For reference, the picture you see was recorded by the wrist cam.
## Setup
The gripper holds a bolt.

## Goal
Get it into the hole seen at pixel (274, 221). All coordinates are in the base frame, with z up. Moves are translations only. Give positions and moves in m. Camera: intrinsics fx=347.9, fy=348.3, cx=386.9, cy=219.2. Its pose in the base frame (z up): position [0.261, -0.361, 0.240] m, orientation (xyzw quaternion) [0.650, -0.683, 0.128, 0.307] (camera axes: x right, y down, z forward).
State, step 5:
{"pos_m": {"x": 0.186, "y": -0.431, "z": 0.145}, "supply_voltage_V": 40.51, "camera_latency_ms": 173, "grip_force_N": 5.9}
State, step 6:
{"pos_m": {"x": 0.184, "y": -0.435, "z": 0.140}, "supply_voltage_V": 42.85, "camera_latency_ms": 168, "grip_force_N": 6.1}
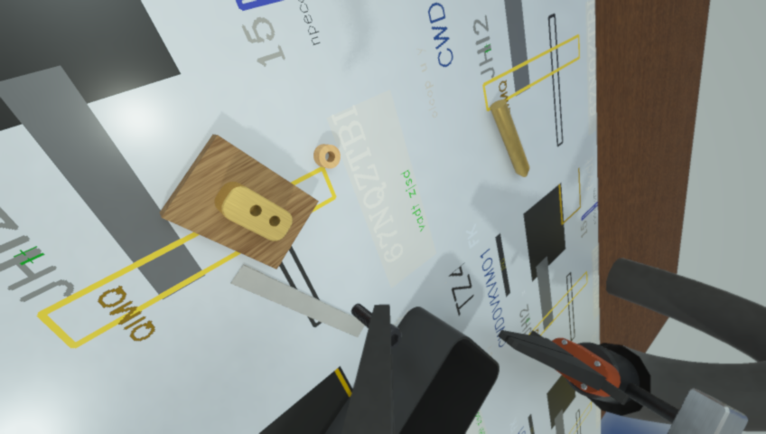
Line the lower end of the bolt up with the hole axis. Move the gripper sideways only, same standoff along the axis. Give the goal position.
{"x": 0.205, "y": -0.429, "z": 0.140}
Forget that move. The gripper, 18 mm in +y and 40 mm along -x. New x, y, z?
{"x": 0.144, "y": -0.417, "z": 0.140}
